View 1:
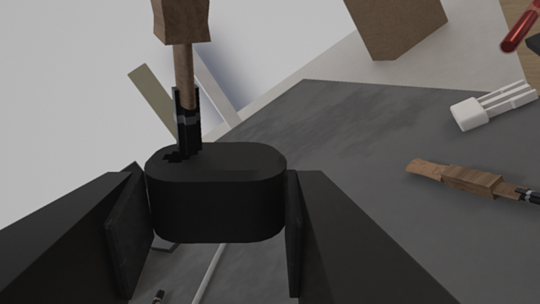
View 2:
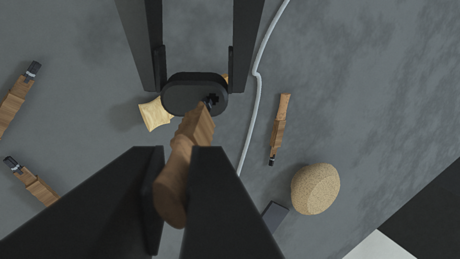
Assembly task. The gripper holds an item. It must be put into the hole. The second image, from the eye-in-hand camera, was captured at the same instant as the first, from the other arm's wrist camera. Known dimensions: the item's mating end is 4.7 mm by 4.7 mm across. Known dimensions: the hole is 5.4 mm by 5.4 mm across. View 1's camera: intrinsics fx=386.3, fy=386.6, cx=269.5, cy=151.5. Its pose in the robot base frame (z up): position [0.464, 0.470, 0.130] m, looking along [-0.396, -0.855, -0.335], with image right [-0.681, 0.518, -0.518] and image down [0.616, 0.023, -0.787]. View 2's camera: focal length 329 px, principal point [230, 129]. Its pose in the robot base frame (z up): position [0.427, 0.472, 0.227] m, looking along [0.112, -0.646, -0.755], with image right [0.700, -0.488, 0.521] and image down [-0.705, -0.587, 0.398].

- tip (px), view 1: [189, 150]
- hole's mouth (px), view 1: [176, 156]
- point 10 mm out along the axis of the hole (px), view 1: [171, 110]
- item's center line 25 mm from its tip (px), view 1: [180, 24]
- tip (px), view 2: [206, 102]
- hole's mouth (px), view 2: [212, 99]
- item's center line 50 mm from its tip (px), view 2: [189, 149]
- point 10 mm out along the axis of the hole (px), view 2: [211, 107]
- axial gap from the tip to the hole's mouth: 0.8 mm
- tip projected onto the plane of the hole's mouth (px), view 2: [206, 102]
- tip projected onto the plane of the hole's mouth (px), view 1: [190, 153]

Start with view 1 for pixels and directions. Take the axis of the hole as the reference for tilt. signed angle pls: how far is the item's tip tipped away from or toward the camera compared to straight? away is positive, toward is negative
+5°

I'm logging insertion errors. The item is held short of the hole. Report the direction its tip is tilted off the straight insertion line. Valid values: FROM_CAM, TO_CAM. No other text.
FROM_CAM

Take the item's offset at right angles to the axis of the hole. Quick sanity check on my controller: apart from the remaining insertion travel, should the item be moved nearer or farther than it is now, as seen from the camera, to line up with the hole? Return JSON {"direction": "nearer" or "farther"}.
{"direction": "nearer"}

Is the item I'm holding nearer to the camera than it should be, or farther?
It's farther than it should be.

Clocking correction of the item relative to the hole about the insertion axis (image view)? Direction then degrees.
CW 26 deg

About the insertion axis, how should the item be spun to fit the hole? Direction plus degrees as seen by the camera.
CW 26°

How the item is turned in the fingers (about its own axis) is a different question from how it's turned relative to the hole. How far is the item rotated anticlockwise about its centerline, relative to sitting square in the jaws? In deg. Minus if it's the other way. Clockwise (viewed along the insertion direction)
25

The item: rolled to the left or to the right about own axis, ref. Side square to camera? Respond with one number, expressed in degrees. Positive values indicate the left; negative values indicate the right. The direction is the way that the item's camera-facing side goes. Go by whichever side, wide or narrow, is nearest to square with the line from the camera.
-15

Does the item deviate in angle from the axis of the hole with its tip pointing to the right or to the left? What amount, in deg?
left, 1 degree

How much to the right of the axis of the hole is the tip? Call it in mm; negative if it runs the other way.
2.7

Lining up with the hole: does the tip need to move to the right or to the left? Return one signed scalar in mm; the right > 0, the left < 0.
-2.7
